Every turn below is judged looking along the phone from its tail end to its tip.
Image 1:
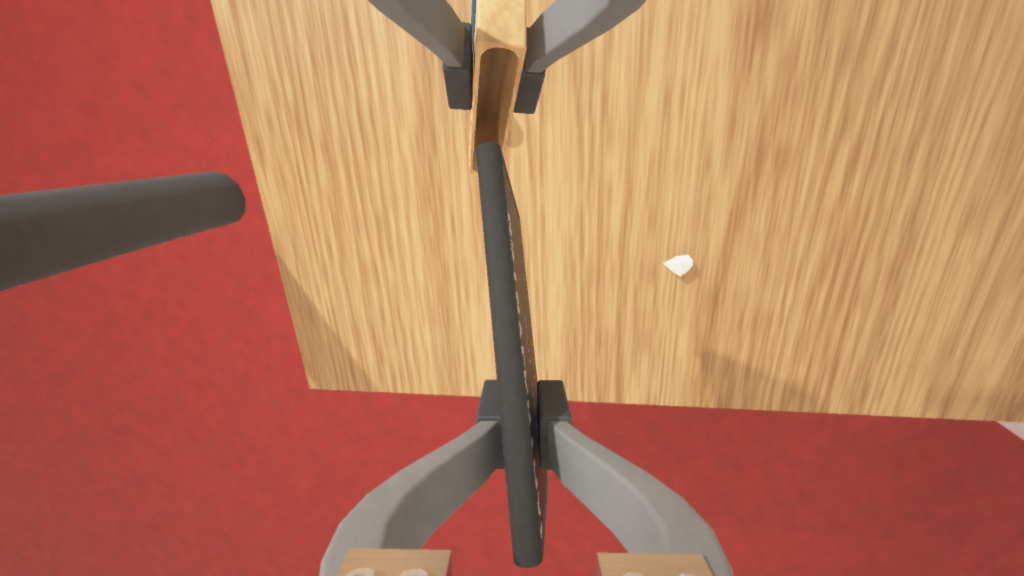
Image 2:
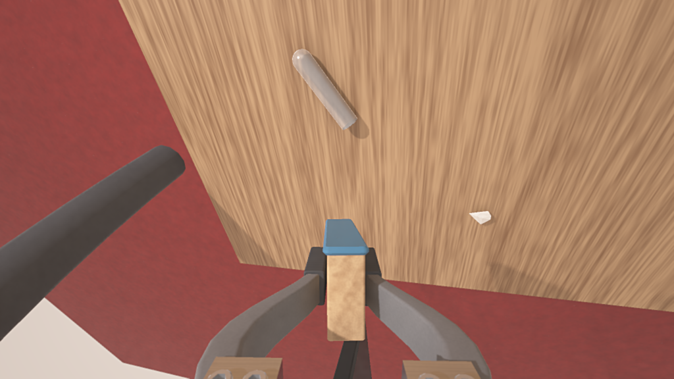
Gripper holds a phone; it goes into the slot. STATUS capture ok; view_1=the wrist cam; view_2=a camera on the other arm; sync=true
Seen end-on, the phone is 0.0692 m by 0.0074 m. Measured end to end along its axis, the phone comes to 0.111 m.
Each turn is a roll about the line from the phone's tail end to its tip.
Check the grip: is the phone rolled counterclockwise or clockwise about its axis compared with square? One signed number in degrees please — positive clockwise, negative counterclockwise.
-5
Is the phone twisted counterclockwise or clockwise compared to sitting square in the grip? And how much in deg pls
5° counterclockwise
